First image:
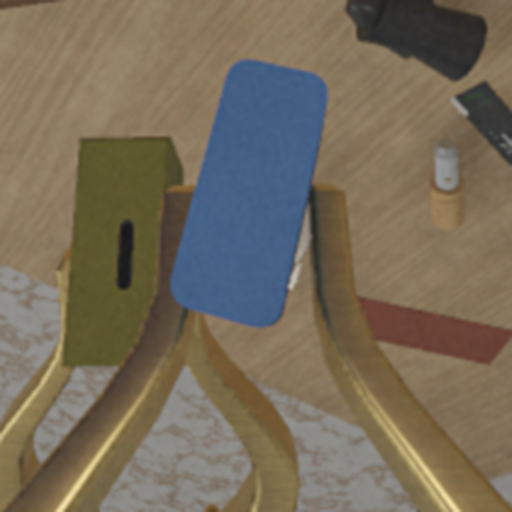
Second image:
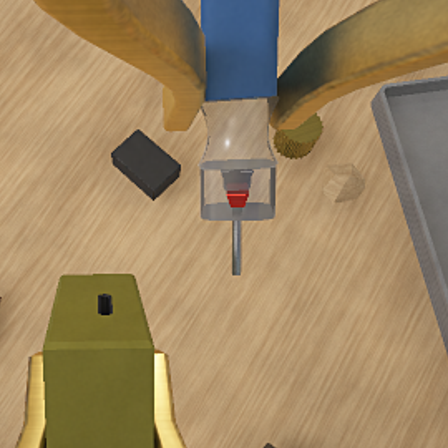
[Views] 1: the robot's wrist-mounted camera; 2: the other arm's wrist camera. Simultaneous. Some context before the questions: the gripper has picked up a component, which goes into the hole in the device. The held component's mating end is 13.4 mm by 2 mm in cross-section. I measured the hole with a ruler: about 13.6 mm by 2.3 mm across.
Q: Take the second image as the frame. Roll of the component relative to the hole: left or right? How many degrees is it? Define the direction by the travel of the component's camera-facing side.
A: 14.8° left
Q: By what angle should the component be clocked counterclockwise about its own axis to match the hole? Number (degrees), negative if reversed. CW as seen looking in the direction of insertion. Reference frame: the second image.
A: 14.8
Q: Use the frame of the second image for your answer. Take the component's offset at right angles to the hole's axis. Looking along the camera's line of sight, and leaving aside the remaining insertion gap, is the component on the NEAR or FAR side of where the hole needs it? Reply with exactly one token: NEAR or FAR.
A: FAR
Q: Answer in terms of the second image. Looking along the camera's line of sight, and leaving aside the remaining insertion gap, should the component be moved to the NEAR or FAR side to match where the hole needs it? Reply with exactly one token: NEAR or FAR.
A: NEAR
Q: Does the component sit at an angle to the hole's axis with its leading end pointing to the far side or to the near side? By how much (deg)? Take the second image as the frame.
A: 1.9° to the far side
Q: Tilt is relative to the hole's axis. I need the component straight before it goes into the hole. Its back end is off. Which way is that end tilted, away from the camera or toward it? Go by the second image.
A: Toward the camera.
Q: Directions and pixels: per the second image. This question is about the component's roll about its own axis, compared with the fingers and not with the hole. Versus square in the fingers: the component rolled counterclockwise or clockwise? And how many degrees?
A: 14.7° clockwise
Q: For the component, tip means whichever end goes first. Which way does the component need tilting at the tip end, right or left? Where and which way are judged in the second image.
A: Left
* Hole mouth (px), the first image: [125, 254]
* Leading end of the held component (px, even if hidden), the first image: [267, 239]
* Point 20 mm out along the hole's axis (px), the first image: [109, 242]
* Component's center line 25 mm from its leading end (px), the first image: [263, 224]
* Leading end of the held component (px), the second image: [236, 267]
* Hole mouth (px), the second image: [105, 303]
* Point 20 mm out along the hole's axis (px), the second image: [103, 219]
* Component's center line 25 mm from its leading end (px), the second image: [237, 159]
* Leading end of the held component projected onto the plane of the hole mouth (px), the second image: [234, 298]
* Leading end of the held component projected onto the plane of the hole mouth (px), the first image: [267, 244]
